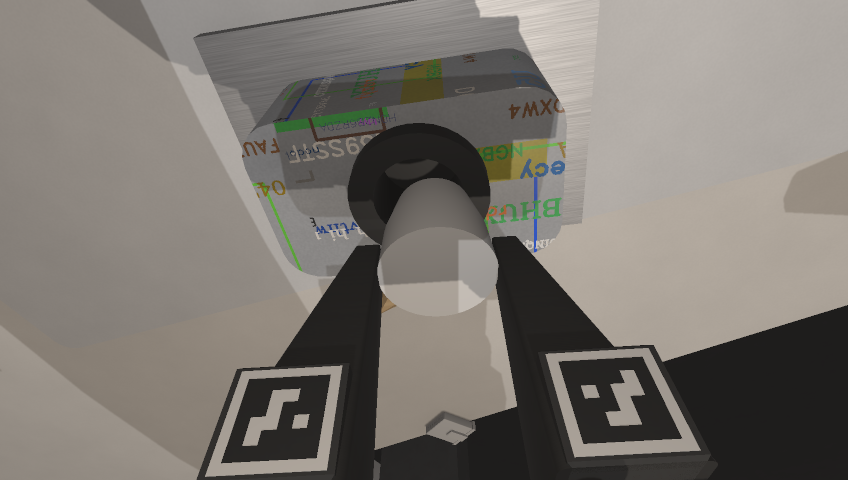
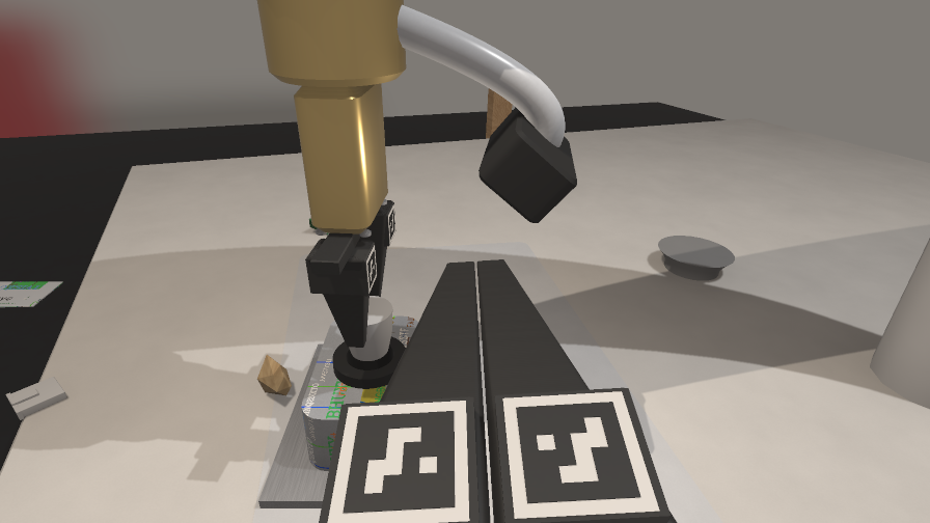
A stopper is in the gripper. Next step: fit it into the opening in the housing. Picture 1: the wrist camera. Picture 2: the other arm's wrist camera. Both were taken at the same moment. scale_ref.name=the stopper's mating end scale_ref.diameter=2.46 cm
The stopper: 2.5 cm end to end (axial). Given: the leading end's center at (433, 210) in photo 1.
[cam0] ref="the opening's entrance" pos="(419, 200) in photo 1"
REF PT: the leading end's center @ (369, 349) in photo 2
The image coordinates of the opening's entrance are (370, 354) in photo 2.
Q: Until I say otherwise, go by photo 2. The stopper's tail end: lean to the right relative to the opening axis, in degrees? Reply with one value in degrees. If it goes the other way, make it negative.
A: -1
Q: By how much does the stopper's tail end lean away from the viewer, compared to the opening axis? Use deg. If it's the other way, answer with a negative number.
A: -1
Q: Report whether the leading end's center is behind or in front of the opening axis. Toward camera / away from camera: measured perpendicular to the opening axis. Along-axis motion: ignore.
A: In front
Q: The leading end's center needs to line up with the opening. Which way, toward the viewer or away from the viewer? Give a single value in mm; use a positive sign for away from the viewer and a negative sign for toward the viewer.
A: 4.2
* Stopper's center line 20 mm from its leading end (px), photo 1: (437, 261)
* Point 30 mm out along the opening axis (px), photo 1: (416, 274)
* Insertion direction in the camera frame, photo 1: [0.00, -0.61, 0.79]
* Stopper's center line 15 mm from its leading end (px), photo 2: (367, 325)
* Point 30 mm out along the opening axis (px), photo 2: (367, 307)
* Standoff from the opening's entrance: 7.0 mm
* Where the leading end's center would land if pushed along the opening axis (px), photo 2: (370, 359)
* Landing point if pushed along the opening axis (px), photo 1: (433, 195)
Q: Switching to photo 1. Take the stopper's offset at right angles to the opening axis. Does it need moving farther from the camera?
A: Yes.
